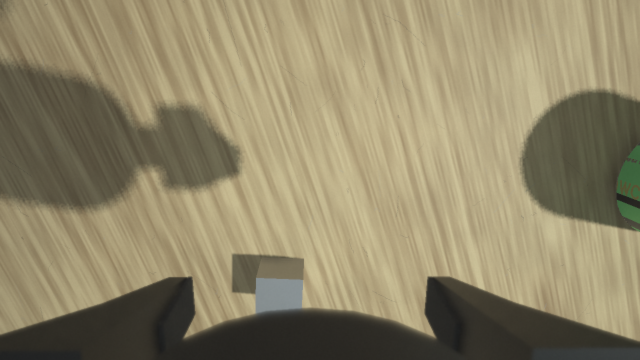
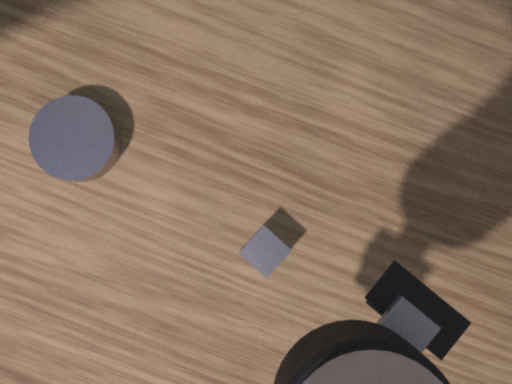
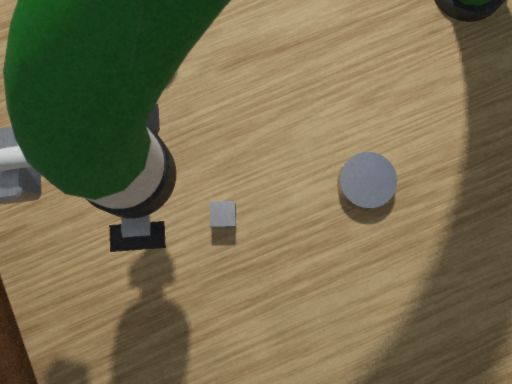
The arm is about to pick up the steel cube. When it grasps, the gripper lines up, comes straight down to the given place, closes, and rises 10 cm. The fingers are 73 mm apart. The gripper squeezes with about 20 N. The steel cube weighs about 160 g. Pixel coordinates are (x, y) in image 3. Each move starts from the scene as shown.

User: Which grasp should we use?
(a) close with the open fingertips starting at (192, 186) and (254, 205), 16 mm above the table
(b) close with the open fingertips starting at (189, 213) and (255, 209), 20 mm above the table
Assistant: (b)
